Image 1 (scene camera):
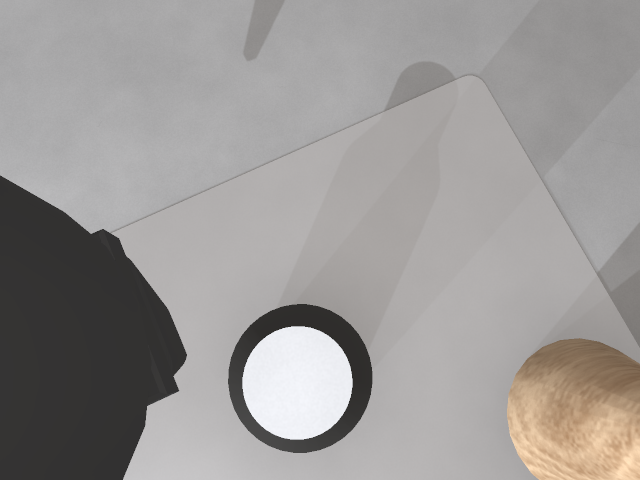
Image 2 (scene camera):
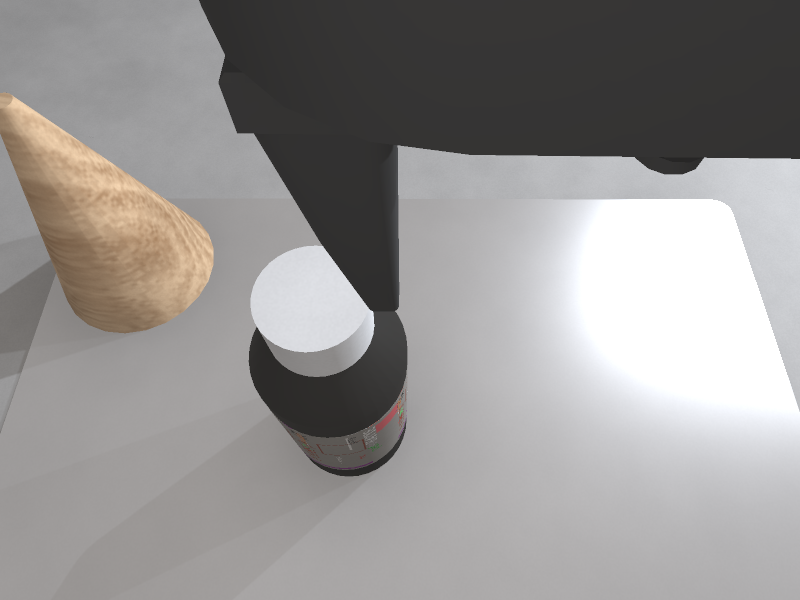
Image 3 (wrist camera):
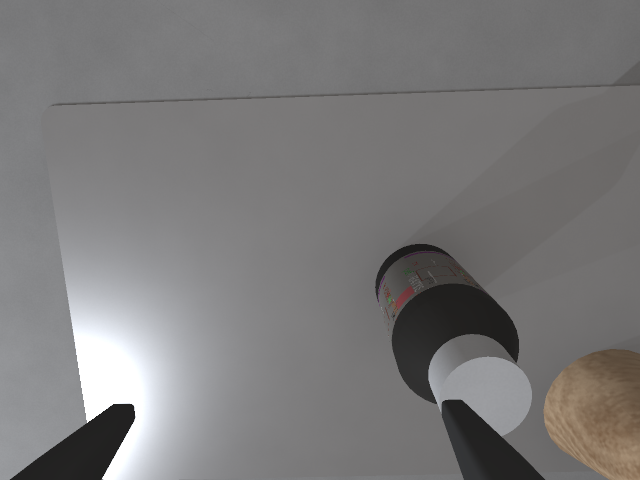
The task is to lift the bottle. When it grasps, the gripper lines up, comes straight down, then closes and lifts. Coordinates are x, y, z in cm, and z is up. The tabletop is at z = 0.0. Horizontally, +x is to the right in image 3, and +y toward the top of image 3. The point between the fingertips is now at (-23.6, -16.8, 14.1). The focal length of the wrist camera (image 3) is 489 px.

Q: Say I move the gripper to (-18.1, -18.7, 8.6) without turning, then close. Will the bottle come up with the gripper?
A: Yes

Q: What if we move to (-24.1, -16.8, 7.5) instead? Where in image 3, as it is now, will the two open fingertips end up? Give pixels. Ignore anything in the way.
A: (188, 310) and (385, 307)

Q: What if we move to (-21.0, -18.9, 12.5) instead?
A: (258, 450) and (520, 447)

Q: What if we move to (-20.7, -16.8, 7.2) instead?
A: (283, 308) and (478, 305)

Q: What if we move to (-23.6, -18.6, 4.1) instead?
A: (223, 322) and (386, 320)
